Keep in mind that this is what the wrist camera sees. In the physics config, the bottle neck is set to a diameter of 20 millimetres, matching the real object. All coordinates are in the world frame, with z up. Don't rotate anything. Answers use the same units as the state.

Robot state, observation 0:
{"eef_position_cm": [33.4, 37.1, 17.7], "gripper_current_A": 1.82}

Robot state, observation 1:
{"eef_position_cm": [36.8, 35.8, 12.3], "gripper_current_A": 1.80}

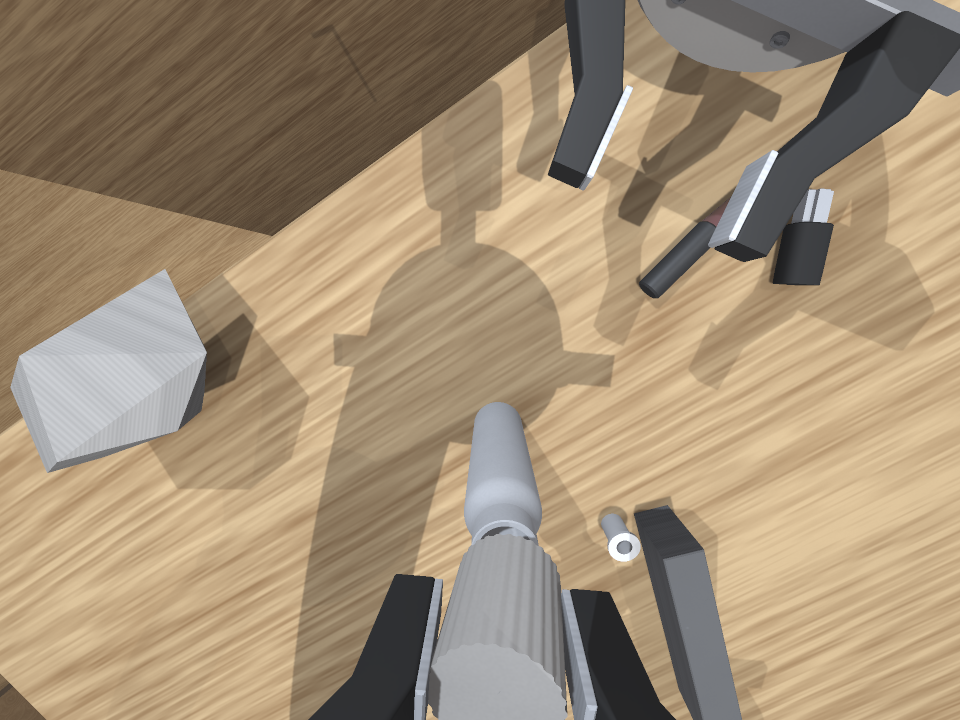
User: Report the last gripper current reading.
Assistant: 1.80 A

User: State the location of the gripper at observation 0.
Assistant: [33.4, 37.1, 17.7]

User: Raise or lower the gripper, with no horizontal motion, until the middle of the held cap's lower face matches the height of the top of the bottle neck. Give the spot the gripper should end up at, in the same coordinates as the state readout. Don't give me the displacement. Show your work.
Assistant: Now at [36.8, 35.8, 12.3]
Move by [0.0, 0.0, -1.1]
x: 36.8 + 0.0 = 36.8
y: 35.8 + 0.0 = 35.8
z: 12.3 - 1.1 = 11.2
=> [36.8, 35.8, 11.2]
